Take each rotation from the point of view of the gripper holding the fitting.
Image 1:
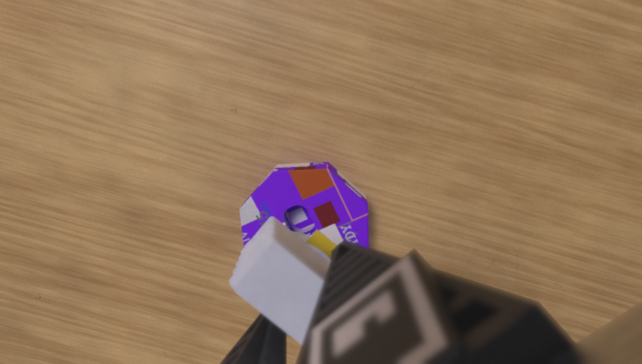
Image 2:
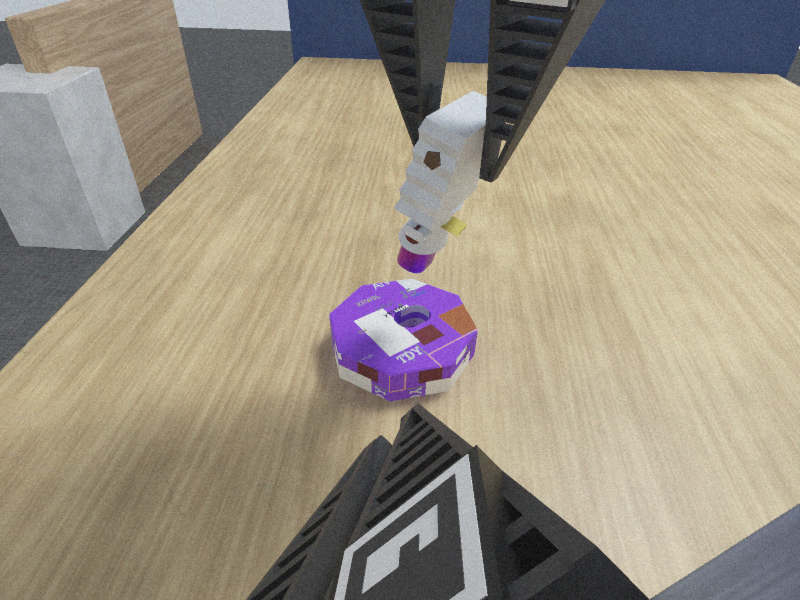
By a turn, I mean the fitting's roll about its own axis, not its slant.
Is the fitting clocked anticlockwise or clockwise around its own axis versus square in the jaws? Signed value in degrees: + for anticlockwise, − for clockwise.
6.6

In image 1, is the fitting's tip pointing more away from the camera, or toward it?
Away
